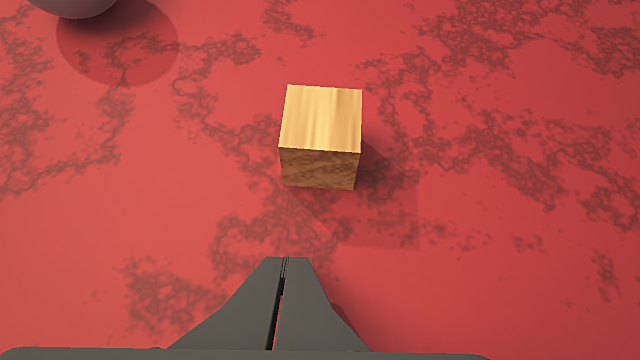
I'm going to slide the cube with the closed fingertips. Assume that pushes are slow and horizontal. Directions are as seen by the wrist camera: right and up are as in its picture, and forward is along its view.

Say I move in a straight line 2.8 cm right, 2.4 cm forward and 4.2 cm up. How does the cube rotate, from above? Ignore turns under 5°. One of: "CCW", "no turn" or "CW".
CCW

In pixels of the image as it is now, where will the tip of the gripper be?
(356, 152)

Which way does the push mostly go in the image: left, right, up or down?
up

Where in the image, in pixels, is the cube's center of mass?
(321, 139)

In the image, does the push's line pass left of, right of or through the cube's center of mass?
Right of it

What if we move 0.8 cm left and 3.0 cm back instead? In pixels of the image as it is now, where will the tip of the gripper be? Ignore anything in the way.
(249, 286)

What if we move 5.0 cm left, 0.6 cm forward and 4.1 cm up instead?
(156, 152)
